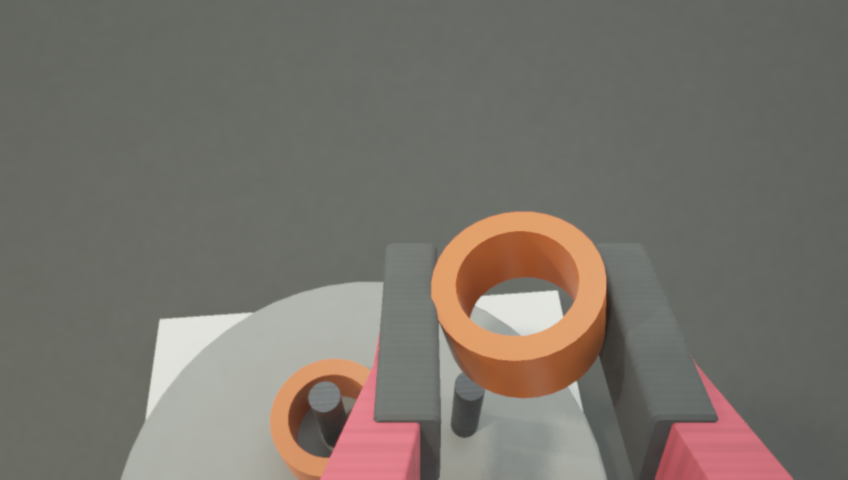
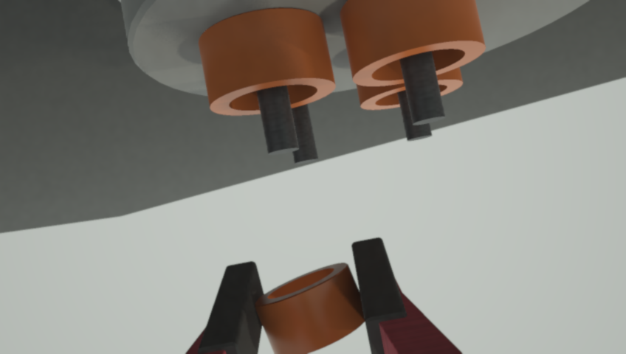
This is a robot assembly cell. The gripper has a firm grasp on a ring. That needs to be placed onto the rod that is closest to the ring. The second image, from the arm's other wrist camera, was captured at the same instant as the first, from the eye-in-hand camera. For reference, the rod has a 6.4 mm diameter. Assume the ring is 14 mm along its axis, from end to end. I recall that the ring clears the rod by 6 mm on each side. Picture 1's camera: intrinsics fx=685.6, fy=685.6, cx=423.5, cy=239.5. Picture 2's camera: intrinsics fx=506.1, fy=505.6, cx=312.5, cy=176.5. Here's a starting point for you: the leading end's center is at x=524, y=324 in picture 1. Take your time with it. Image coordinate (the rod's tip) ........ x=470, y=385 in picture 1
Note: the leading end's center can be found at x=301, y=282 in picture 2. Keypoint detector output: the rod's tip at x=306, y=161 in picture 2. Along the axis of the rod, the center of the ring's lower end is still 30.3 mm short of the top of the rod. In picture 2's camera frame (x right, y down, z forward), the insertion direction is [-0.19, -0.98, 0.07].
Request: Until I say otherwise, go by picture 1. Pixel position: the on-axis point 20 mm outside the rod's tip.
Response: x=476, y=343
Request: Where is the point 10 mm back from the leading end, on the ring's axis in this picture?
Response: x=518, y=293
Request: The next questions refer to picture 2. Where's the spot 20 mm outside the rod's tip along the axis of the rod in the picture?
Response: x=321, y=237
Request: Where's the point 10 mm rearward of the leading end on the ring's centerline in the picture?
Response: x=316, y=319
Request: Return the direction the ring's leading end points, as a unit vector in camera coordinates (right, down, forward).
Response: [-0.38, -0.92, 0.03]
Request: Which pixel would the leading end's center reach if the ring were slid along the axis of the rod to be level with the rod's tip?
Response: x=279, y=166
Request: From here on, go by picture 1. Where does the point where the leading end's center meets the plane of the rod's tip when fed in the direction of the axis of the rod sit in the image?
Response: x=505, y=390
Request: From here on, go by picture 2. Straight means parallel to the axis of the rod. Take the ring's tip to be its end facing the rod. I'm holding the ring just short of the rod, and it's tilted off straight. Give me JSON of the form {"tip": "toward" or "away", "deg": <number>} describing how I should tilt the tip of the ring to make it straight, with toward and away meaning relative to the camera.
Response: {"tip": "away", "deg": 2}
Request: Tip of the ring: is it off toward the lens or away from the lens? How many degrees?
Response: Toward the lens, 2°
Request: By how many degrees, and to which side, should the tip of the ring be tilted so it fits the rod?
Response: 12° to the right
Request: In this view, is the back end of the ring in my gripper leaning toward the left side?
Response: No
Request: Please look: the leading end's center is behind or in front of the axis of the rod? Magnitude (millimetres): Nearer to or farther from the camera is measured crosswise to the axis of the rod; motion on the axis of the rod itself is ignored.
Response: 0.6 mm in front
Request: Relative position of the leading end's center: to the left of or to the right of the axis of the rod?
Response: left
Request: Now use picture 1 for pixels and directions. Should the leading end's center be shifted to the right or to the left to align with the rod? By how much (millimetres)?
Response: 7.2 mm left
